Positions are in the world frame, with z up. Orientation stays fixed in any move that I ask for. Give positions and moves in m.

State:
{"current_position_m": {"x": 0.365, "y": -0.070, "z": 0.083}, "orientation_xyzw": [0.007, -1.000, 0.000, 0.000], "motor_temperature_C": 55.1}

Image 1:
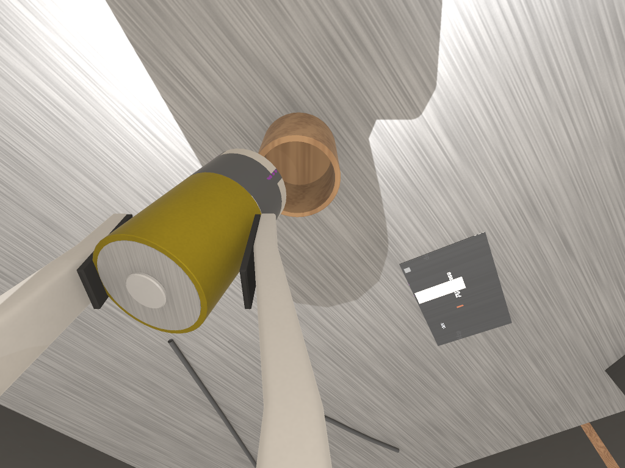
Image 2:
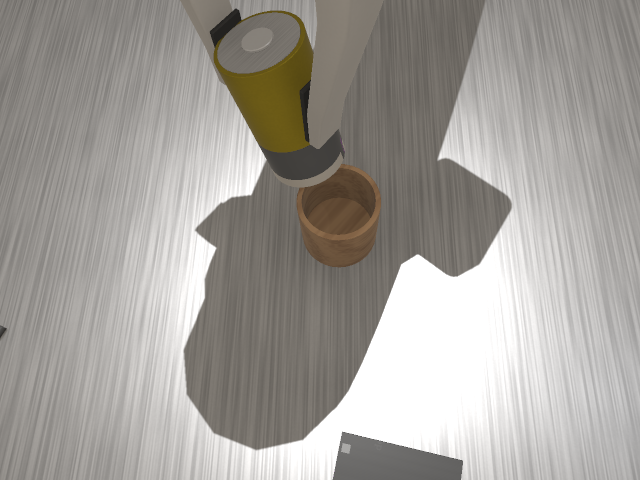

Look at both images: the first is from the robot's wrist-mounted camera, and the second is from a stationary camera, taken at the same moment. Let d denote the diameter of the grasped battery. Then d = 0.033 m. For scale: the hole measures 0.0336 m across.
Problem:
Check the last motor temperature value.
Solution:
55.1 C

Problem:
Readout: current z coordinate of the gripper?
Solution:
0.083 m

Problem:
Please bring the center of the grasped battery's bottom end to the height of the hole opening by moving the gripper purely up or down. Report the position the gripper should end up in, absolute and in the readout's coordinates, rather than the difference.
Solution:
{"x": 0.365, "y": -0.070, "z": 0.068}
